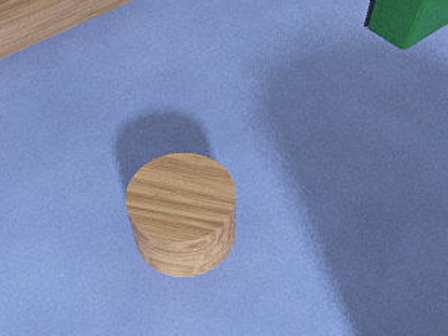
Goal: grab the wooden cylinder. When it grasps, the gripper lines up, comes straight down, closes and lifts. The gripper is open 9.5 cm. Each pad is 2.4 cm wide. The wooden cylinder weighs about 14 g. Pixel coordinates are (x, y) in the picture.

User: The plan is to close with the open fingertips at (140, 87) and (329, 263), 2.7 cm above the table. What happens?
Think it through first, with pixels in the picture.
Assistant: Way in: clear.
Between the pads: nothing. They close 0.5 cm short of it.
Answer: The fingers miss it, and close on air.
